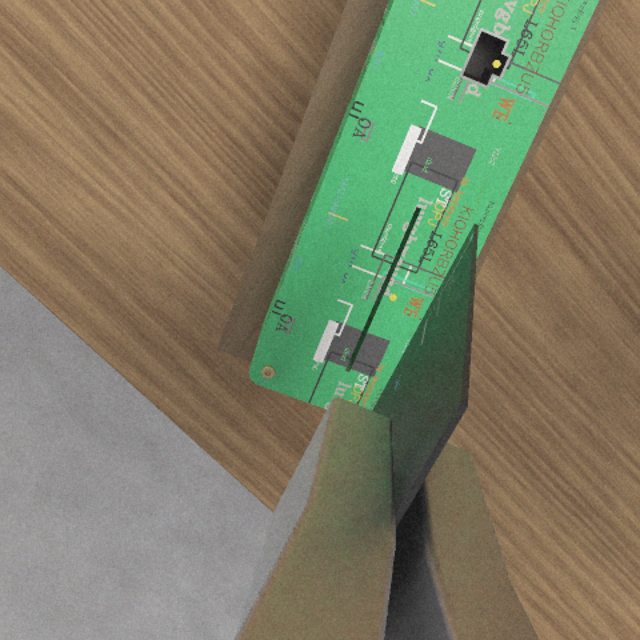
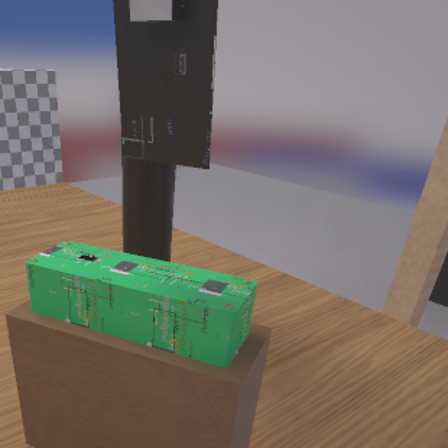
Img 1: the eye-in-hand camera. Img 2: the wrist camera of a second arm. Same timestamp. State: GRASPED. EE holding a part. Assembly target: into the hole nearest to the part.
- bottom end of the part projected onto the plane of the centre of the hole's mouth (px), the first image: [405, 241]
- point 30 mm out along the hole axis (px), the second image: [187, 232]
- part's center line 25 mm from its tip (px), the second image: [163, 113]
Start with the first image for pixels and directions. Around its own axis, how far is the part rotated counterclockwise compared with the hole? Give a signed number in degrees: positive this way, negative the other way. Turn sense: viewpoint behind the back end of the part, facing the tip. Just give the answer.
-3.6
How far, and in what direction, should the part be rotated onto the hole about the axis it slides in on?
3.6 degrees counterclockwise
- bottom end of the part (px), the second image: [164, 162]
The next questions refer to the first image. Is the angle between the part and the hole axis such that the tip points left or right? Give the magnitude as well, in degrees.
7.1° right
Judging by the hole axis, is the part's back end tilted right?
no
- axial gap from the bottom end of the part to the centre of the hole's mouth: 67 mm
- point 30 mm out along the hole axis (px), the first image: [383, 333]
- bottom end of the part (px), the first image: [416, 334]
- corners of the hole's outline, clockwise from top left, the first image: [415, 209], [420, 211], [350, 370], [346, 368]
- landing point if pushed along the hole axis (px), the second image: [159, 273]
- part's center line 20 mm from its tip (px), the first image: [407, 371]
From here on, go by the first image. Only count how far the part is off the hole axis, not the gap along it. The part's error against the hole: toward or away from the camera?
Toward
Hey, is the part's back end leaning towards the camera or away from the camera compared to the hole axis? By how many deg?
3.2° towards
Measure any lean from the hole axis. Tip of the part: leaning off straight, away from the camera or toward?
Away
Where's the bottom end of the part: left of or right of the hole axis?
right
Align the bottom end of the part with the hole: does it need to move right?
no
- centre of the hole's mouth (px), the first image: [381, 292]
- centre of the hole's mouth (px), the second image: [184, 279]
